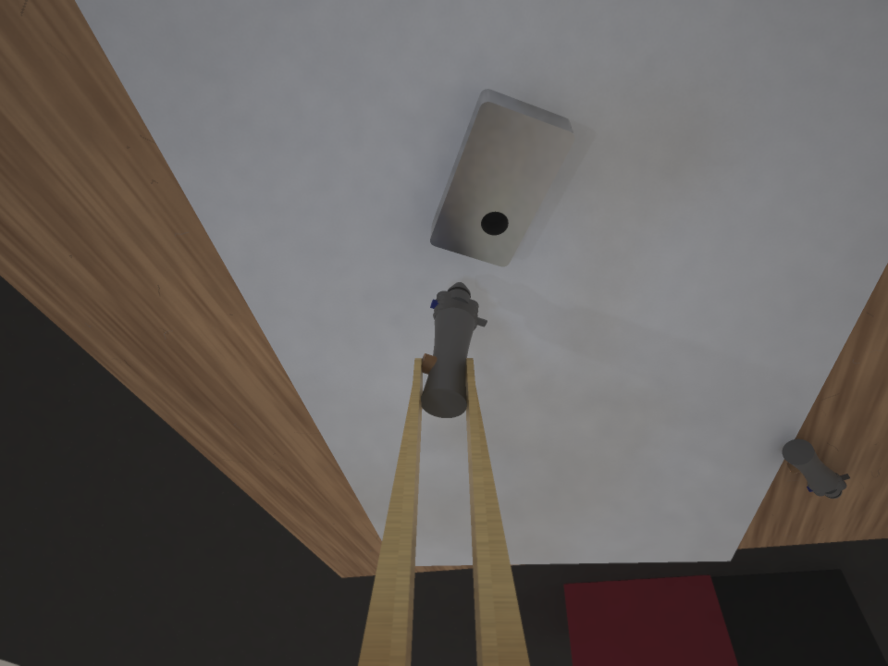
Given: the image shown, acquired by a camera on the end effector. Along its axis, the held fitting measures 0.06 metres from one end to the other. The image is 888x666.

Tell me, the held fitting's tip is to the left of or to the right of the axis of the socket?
left
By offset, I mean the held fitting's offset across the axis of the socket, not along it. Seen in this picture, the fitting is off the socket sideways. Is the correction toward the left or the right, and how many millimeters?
Toward the right, 13 mm
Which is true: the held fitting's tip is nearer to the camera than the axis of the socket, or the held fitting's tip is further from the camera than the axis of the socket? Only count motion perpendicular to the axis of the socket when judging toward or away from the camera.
further
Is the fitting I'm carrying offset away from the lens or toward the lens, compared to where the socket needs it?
It's offset away from the lens.
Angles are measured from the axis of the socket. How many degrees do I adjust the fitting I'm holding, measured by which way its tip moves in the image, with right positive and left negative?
-3°
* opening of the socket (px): x=494, y=223
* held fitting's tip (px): x=459, y=286
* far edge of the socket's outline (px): x=494, y=235
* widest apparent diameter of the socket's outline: 28 px
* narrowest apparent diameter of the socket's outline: 24 px
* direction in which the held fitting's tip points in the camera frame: [0.11, -0.70, 0.71]
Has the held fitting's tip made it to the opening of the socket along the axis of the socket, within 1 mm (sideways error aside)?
yes
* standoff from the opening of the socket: 0 mm
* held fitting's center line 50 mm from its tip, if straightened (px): x=455, y=380
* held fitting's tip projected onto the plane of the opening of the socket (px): x=459, y=286
